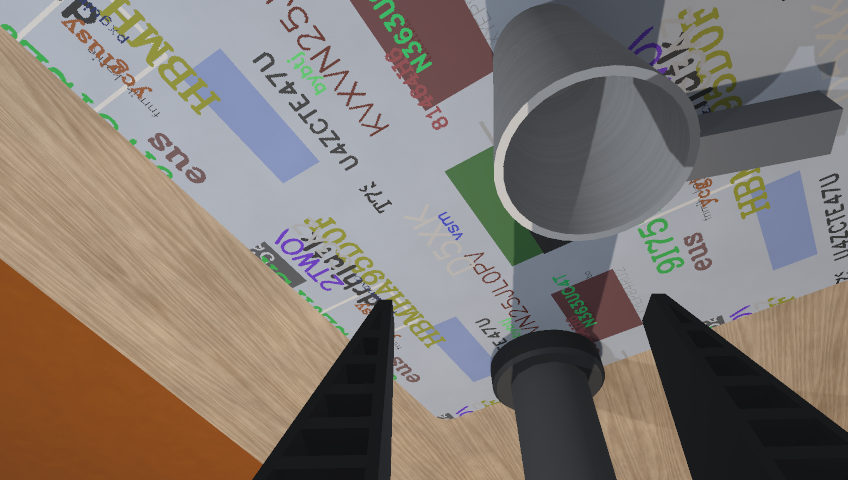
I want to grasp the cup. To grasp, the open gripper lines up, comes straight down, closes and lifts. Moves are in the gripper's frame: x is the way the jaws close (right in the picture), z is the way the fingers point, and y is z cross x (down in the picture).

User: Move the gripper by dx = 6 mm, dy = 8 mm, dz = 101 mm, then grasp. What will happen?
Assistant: It's held firmly, and lifts cleanly.
